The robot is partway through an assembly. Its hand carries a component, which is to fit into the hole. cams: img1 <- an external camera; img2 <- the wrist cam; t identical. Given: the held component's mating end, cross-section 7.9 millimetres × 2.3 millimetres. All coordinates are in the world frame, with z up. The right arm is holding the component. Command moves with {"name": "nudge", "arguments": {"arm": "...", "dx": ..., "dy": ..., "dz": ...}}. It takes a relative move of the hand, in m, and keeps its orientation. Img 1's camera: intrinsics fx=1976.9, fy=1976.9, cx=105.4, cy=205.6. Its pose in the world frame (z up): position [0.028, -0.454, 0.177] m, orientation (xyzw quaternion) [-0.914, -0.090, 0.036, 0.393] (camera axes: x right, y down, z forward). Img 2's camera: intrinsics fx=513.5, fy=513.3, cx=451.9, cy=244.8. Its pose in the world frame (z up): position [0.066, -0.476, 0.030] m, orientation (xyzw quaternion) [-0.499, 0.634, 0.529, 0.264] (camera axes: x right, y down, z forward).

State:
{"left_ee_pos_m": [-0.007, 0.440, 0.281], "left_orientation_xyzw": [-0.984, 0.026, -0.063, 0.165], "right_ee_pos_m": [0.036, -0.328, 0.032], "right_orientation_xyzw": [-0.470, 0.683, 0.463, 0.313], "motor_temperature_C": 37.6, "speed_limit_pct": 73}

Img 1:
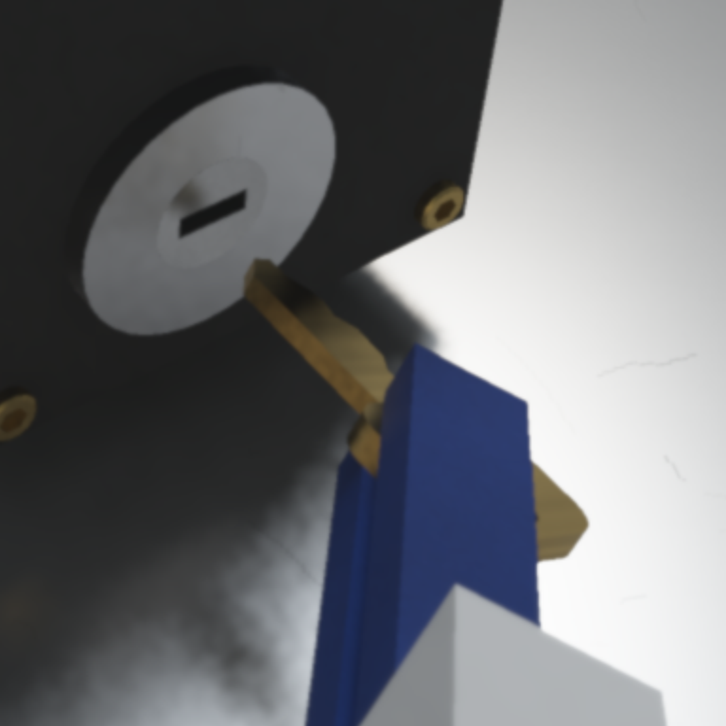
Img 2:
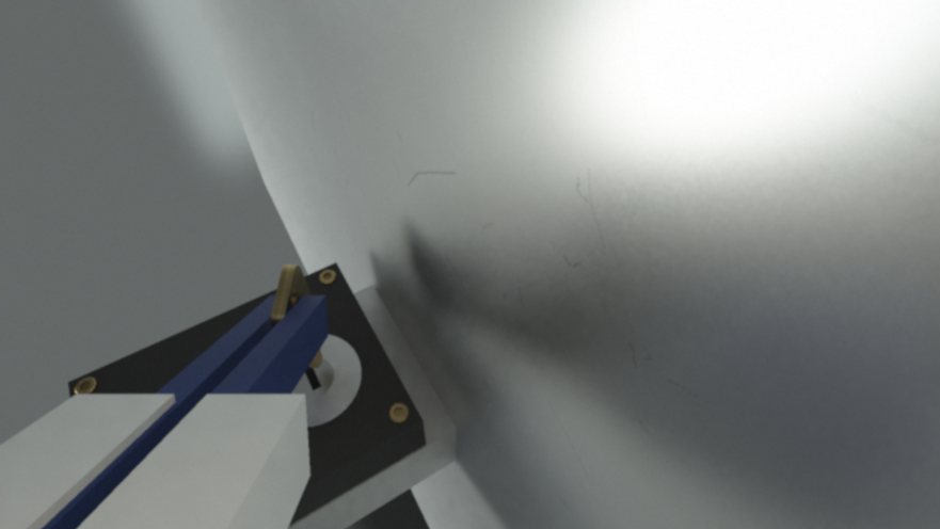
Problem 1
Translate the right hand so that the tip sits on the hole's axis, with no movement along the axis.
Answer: {"name": "nudge", "arguments": {"arm": "right", "dx": -0.001, "dy": -0.001, "dz": 0.004}}

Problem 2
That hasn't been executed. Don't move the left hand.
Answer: {"name": "nudge", "arguments": {"arm": "left", "dx": 0.000, "dy": 0.000, "dz": 0.000}}
